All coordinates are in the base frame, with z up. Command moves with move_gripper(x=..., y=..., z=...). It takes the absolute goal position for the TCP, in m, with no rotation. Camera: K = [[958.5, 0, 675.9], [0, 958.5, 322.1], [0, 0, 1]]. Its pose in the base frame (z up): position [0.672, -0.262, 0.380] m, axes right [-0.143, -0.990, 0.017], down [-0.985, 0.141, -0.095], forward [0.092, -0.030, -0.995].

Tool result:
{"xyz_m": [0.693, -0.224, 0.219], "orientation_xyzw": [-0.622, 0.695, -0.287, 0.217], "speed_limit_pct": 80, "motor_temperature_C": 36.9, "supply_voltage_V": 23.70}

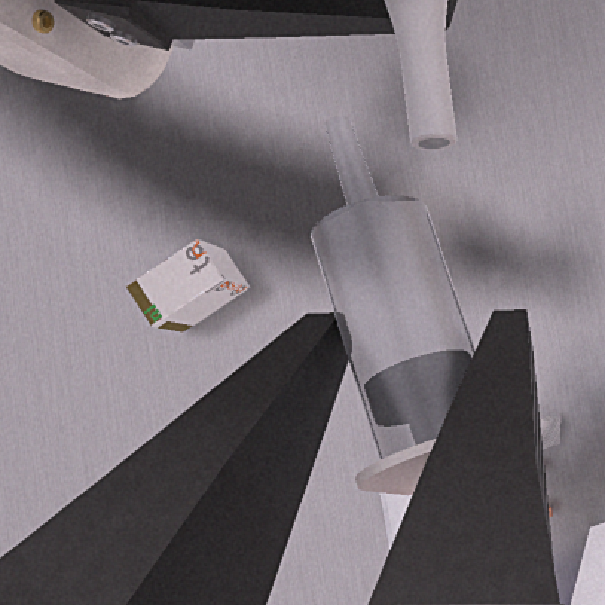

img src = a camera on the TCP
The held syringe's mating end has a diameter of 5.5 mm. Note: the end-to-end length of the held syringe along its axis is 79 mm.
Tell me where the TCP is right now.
[0.693, -0.224, 0.219]

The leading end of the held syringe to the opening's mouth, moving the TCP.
move_gripper(x=0.693, y=-0.236, z=0.200)

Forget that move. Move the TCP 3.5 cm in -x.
move_gripper(x=0.658, y=-0.224, z=0.219)
